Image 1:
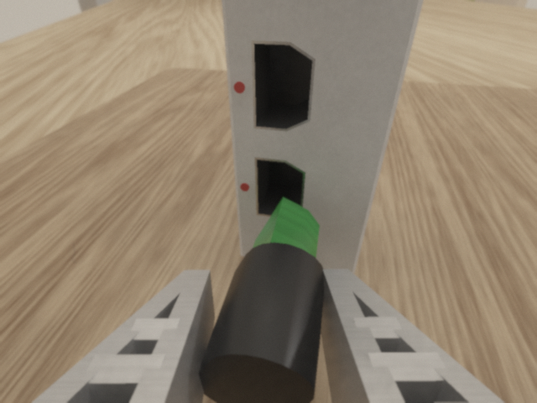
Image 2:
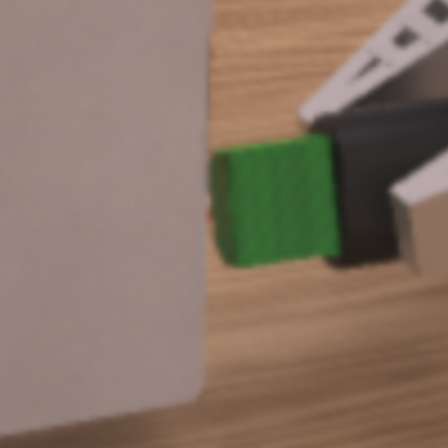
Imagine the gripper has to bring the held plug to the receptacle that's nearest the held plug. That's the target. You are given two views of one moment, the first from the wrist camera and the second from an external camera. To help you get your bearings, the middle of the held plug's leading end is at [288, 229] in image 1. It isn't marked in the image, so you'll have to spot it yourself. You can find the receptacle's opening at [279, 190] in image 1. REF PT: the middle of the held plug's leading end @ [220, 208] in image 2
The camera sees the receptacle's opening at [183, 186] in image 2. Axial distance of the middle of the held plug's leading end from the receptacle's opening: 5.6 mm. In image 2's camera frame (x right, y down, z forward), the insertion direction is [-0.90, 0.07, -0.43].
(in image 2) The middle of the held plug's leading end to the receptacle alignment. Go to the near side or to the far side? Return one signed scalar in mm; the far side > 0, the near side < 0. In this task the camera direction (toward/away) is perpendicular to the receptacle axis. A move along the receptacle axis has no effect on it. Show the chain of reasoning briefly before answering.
Image 2: tip at [220, 208], receptacle at [183, 186]
Image 1: tip at [288, 229], receptacle at [279, 190]
Let g be the gap along the axis, d the offset away from image 2's camera, and s the offset downward in image 2
s ≈ 3.3 mm
In image 2 it looks 4.0 mm out along the axis: 0.97 g - 0.26 d = 4.0
In image 1 it looks 4.1 mm across the axis (right is positive): 0.95 d - 0.31 s = 4.1
Solving: g = 5.6 mm, d = 5.4 mm
Answer: -5.4

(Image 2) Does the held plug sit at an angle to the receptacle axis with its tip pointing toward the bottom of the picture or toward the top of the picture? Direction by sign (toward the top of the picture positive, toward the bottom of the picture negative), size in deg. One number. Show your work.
Tip at [220, 208]
20 mm back along its center line: [379, 184]
If it were straight, that would be at [379, 182]
The difference has a component of 1.9 px toward the bottom of the picture
At about 8.31 px/mm, that's 1.9 / 8.31 = 0.2 mm
Its back end leans asin(0.2 / 20) = 1° that way, so its tip points toward the top of the picture
Answer: 1

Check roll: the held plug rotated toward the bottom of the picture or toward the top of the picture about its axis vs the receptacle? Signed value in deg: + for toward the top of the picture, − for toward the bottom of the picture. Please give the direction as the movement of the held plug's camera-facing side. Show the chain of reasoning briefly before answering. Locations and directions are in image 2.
Across its tip, its midline runs from [215, 149] to [226, 267]
Matched to the receptacle, that would run from [222, 156] to [218, 259]
So it's rolled about 25° toward the top of the picture
Answer: 25
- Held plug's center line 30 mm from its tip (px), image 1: [254, 377]
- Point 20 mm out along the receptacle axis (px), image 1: [258, 259]
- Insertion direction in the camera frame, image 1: [0.20, -0.59, 0.78]
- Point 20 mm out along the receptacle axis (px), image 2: [344, 160]
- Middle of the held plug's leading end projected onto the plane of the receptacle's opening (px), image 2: [175, 215]
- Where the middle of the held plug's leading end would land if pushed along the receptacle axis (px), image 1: [292, 212]

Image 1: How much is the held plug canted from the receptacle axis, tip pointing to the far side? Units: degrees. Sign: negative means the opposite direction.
-1

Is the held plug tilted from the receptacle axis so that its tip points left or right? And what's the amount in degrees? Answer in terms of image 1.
0°
